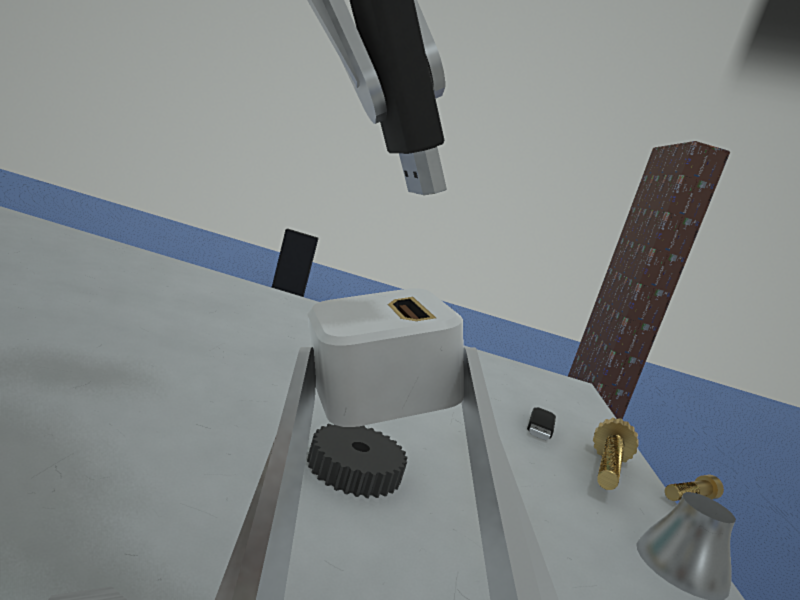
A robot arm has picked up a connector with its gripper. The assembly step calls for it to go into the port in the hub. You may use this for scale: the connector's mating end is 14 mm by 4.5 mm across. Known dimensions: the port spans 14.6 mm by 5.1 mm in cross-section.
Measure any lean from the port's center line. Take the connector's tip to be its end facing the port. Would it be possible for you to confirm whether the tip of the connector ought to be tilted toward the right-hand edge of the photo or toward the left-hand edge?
It ought to be tilted toward the left-hand edge.
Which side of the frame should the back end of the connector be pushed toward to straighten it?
Right
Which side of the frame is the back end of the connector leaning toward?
Left
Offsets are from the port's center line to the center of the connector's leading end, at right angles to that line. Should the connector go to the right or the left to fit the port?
It should go to the left.
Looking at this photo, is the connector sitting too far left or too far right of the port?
It's sitting too far right.
